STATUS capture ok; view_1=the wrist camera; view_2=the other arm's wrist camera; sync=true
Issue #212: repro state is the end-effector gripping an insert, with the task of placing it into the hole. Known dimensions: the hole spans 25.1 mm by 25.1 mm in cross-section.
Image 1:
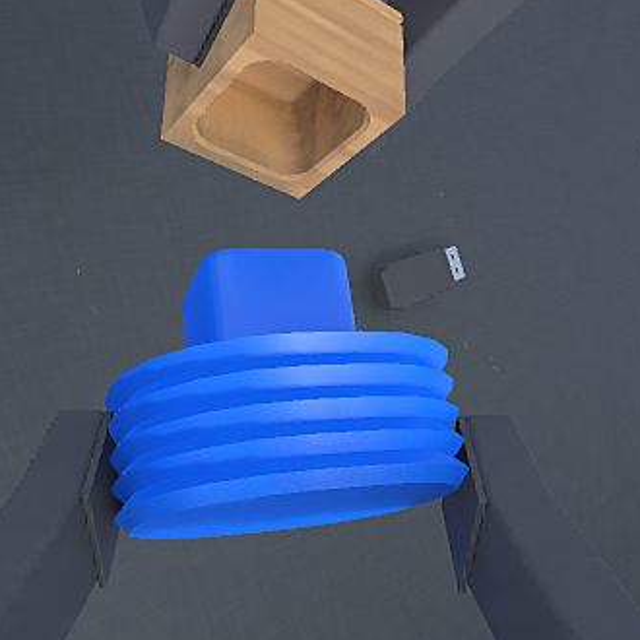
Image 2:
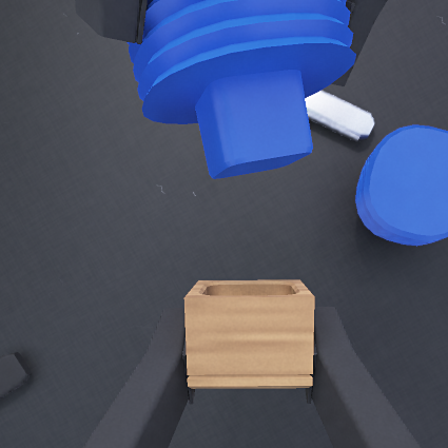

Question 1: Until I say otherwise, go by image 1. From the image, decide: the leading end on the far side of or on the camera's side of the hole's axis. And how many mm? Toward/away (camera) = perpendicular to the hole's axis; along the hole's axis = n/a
camera's side, 1.6 mm

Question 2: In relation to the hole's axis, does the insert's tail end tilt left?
no

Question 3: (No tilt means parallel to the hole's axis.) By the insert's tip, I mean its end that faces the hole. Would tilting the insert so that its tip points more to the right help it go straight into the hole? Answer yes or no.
yes

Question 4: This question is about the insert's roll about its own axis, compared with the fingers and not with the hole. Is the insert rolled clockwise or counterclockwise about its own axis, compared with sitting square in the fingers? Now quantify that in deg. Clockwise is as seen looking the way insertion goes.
clockwise, 17.1°

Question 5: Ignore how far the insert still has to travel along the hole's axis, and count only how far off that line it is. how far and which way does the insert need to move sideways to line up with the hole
2.6 mm right

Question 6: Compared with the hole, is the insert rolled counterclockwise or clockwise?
counterclockwise

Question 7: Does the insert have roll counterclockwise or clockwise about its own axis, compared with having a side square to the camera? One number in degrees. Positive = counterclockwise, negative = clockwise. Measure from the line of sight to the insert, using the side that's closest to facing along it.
-18.5

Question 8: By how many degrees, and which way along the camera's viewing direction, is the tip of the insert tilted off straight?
6.6° toward the camera

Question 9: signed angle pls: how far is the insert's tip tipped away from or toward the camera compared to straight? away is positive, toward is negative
-6.6°

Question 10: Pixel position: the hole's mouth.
(280, 126)

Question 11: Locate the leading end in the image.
(260, 278)

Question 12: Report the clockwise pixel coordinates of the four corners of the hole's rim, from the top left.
(260, 54), (378, 116), (295, 185), (186, 136)

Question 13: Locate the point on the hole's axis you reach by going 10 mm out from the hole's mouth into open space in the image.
(278, 172)

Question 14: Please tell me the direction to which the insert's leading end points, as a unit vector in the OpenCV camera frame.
[-0.13, -0.96, 0.24]

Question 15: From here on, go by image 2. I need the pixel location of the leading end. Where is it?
(259, 166)

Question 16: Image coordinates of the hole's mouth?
(249, 287)

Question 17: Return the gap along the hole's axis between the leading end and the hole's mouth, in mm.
32.3 mm

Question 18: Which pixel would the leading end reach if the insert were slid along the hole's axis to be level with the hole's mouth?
(260, 287)

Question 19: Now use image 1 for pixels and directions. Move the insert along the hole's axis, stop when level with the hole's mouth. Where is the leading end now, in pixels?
(266, 120)

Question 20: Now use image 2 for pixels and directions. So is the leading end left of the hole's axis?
no
